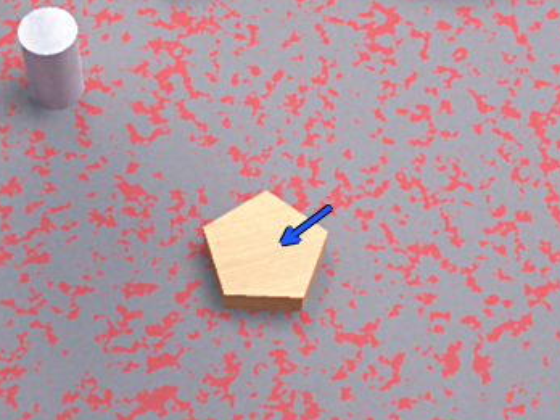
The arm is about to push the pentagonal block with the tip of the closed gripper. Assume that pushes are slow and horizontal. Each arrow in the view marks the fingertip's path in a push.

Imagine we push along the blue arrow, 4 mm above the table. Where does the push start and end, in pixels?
From (329, 208) to (283, 242)

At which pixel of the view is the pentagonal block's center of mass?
(264, 255)

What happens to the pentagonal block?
It slides along with almost no turn.
